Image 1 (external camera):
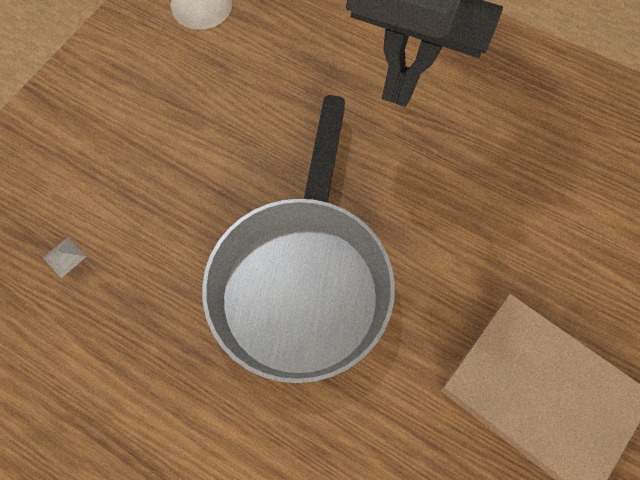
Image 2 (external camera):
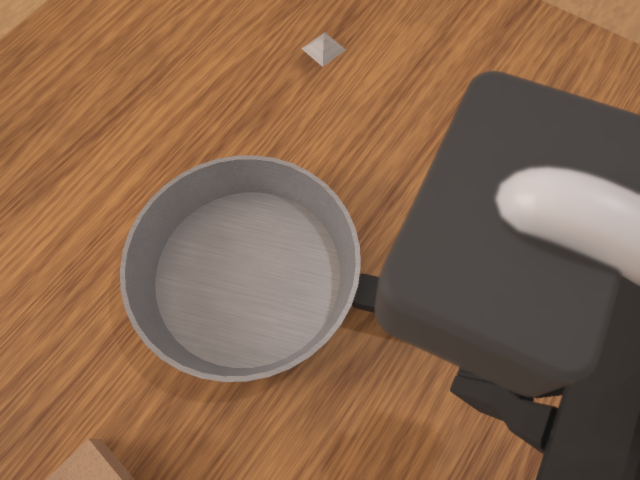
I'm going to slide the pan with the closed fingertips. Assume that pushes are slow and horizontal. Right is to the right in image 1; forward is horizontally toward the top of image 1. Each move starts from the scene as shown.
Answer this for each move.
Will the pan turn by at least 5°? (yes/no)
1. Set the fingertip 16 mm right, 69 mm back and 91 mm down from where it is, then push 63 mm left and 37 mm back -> no
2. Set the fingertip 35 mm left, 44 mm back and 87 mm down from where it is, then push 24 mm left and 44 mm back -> no
